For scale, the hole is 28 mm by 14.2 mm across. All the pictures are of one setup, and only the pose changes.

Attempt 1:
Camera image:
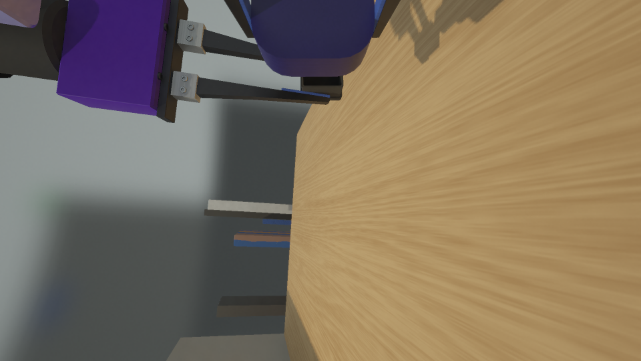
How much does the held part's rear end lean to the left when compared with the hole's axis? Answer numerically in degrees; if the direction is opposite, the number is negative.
+1

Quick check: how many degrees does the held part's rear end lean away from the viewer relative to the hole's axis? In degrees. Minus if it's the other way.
0

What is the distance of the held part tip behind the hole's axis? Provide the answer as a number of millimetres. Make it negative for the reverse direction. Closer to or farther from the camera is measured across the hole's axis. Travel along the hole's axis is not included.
+1.8

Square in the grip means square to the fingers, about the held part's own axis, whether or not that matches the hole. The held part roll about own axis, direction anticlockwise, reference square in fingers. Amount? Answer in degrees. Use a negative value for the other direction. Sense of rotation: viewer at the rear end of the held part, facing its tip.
0

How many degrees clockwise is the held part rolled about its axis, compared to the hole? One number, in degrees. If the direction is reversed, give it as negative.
0

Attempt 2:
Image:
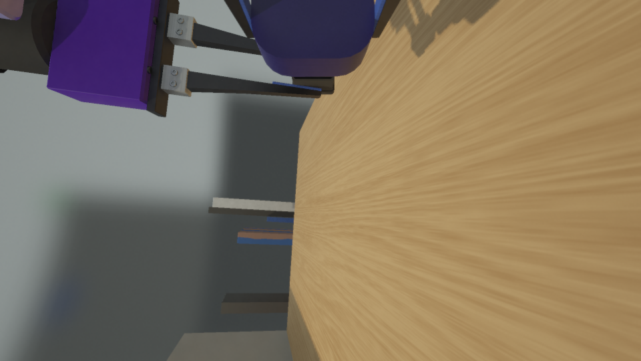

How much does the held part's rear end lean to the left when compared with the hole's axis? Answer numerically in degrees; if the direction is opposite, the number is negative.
0

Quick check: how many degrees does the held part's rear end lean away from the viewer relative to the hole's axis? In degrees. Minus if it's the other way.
0

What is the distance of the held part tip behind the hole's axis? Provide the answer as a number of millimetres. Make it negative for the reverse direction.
-2.0

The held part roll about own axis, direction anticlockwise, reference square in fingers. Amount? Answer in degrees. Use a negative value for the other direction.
0

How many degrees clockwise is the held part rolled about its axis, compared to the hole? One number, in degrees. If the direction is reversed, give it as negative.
0

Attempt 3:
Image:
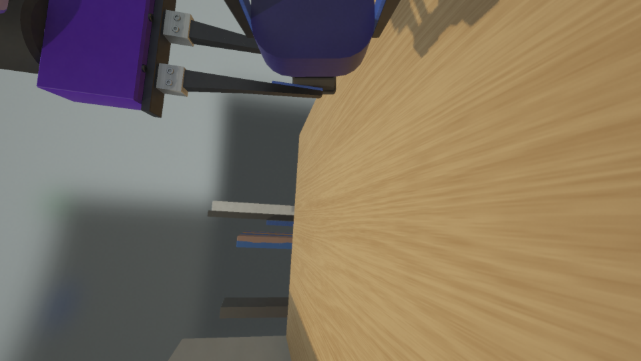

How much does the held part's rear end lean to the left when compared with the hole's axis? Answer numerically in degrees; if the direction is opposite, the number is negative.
0

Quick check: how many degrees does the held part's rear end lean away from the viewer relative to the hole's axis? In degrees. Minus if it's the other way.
-1

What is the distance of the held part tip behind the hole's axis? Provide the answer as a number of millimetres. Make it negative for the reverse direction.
0.0

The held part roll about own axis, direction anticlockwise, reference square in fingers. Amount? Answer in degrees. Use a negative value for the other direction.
0

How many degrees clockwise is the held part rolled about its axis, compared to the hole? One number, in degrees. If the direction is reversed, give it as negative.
0

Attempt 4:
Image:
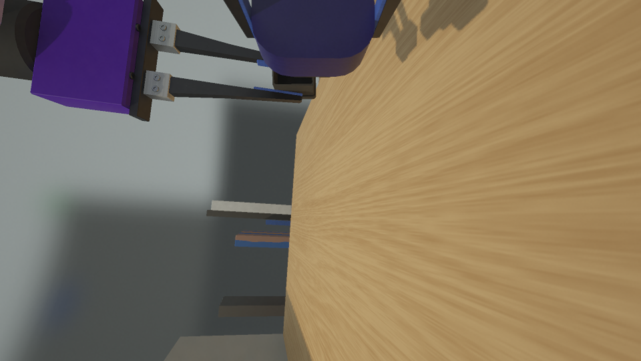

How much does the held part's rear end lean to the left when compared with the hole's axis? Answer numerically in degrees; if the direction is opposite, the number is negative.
-2

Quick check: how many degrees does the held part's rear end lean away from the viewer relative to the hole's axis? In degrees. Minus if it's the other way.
0

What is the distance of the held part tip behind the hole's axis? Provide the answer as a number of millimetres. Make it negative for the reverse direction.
-1.8

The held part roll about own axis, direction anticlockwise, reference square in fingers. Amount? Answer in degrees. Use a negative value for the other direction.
0

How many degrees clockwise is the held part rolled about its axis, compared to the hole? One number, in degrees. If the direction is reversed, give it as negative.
0
